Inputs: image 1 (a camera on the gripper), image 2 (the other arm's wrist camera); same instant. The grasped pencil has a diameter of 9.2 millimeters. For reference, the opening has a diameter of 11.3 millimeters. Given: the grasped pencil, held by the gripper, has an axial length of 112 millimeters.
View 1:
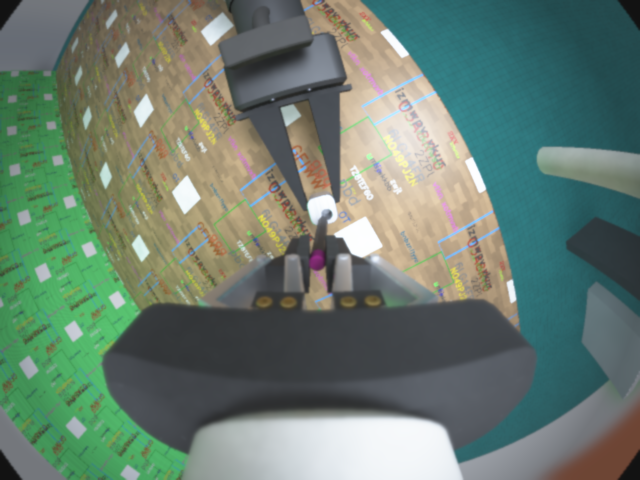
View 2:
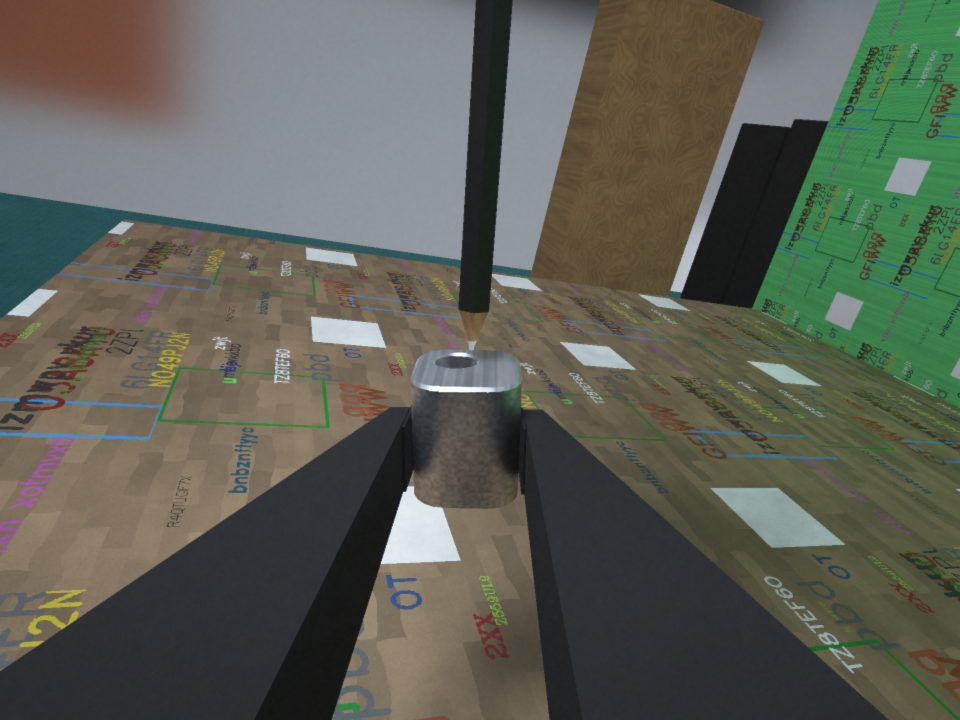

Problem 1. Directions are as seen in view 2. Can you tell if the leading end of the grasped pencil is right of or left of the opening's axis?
Right
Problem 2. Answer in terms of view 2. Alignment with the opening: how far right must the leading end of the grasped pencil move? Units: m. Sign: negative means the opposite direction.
-0.0041
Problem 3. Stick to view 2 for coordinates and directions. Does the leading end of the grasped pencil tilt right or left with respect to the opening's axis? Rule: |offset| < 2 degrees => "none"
Left
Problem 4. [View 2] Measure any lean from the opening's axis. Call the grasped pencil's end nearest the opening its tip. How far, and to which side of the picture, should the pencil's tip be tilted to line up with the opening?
3.3° to the right
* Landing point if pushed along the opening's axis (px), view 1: (323, 217)
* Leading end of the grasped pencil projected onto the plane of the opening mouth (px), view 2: (471, 358)
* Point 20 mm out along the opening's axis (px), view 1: (327, 219)
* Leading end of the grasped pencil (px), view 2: (471, 349)
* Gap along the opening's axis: 0.0025 m
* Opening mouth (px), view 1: (327, 214)
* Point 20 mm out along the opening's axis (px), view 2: (455, 286)
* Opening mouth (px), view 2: (455, 360)
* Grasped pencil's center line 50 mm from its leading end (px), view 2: (484, 152)
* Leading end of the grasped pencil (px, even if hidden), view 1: (323, 217)
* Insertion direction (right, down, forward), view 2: [-0.01, 0.94, 0.33]
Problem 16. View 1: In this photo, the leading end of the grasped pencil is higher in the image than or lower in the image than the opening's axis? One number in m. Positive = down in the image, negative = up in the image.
0.0025
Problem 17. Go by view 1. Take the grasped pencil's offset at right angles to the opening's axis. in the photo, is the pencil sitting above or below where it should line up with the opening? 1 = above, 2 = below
2
